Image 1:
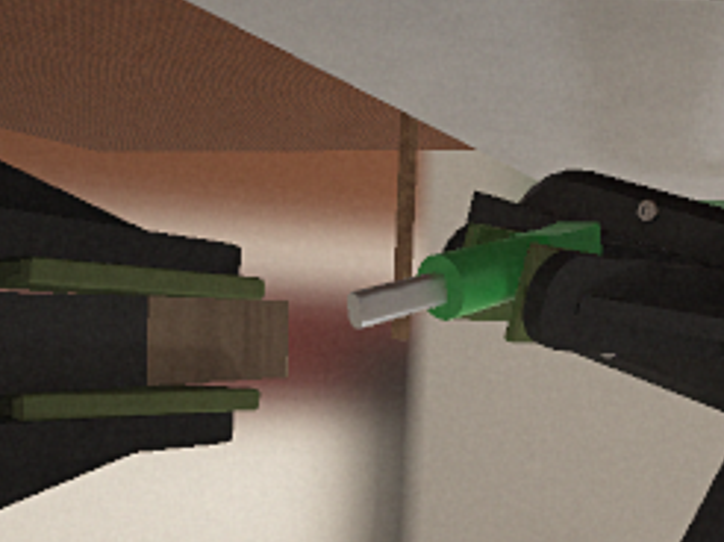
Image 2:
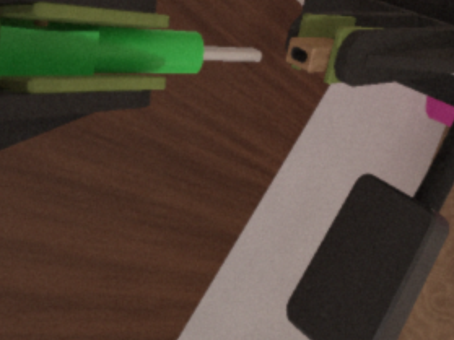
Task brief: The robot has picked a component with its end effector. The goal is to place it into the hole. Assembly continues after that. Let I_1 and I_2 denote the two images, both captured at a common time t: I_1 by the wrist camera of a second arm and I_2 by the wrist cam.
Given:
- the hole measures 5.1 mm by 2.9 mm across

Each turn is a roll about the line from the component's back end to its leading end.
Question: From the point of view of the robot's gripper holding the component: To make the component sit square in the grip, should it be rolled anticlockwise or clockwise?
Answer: Anticlockwise
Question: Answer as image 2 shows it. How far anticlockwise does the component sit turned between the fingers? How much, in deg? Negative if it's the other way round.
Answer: -14
